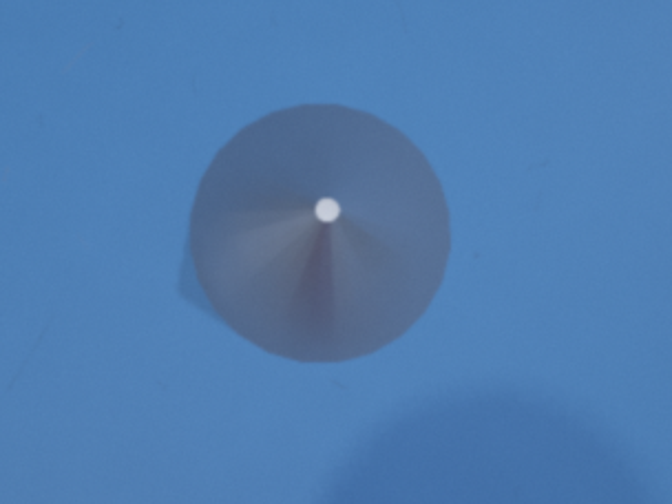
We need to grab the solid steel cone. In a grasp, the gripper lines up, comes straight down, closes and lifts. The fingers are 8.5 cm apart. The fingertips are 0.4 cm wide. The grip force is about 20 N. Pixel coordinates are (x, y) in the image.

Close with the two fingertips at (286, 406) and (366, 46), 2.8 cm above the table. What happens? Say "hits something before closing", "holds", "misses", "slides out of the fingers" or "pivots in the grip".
slides out of the fingers
